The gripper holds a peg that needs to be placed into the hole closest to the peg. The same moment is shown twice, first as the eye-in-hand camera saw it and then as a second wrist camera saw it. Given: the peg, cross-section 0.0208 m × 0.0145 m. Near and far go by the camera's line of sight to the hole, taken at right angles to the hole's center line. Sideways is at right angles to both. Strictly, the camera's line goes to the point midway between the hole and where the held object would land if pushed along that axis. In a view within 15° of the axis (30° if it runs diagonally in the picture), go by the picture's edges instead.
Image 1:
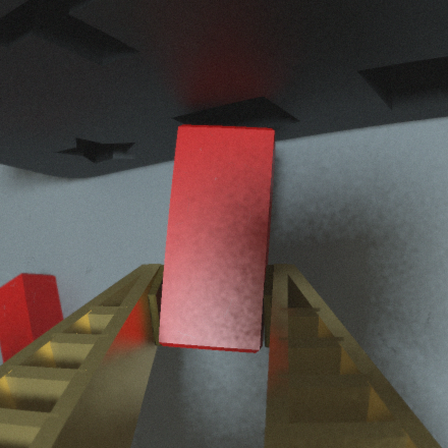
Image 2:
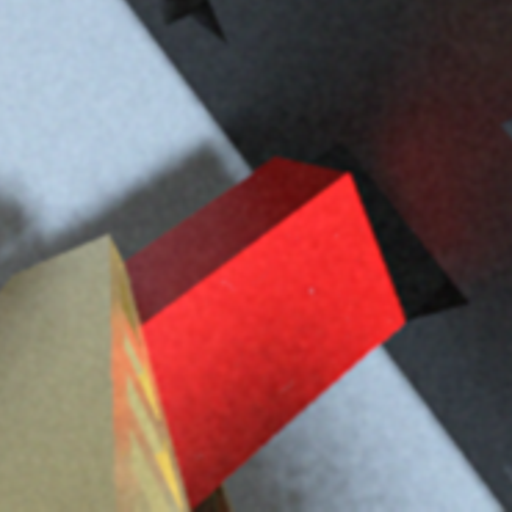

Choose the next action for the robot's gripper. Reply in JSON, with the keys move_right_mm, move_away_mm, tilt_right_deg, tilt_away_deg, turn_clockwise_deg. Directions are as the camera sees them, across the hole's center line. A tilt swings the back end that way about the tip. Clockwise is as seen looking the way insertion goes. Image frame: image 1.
{"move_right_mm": 1.5, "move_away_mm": -2.4, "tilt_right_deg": 4, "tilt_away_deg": 1, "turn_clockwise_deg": -27}
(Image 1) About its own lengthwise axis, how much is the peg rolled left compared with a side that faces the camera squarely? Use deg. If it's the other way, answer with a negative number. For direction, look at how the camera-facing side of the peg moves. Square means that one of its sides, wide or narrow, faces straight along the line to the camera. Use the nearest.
8
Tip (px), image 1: (229, 136)
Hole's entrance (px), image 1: (236, 119)
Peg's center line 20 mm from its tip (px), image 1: (221, 222)
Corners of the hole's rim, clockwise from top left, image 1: (170, 118), (263, 96), (301, 121), (215, 137)
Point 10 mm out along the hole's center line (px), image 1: (236, 161)
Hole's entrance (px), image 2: (374, 233)
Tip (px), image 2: (341, 233)
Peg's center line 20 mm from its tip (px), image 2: (229, 319)
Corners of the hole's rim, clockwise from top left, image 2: (291, 174), (342, 140), (470, 303), (404, 322)
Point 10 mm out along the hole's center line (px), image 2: (322, 280)
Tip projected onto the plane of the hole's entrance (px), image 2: (357, 219)
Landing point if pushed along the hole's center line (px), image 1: (229, 122)
